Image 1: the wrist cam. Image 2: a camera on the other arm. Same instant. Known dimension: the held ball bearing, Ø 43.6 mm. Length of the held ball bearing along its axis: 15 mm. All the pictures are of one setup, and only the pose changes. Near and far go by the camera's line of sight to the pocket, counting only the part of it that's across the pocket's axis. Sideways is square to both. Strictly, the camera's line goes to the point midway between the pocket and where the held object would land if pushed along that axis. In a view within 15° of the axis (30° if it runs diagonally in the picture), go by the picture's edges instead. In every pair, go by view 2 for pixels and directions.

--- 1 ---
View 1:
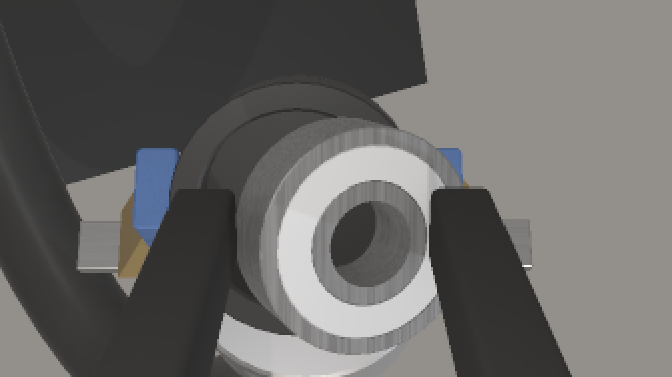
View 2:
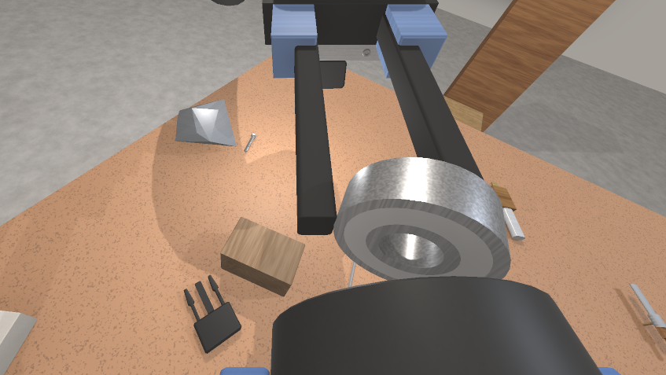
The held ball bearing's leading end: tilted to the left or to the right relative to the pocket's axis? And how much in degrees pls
Left, 21.4°
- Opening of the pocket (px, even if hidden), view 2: [398, 326]
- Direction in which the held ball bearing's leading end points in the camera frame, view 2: [-0.39, 0.67, -0.63]

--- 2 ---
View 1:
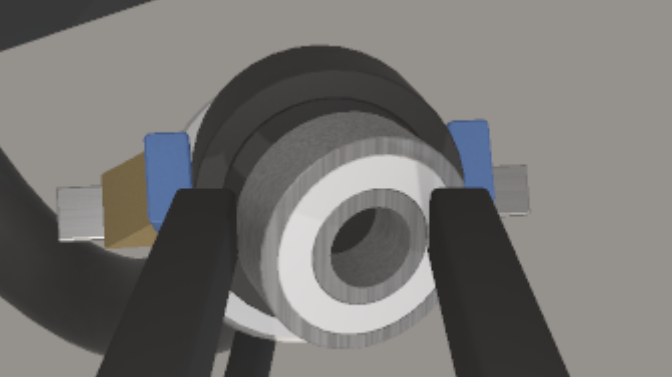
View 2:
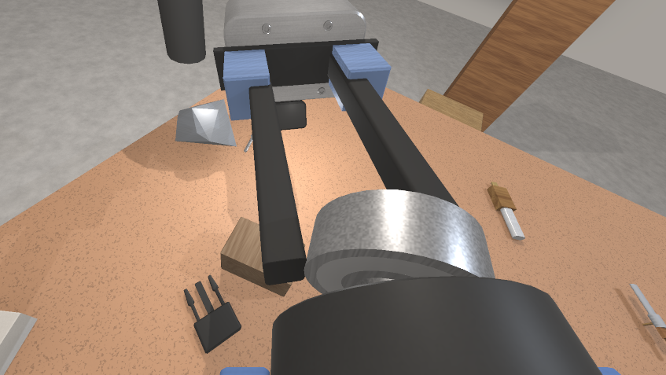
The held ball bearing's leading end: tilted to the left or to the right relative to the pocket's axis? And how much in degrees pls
Left, 15.0°
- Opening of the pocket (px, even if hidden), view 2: [398, 326]
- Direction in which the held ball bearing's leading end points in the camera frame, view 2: [-0.26, 0.72, -0.64]
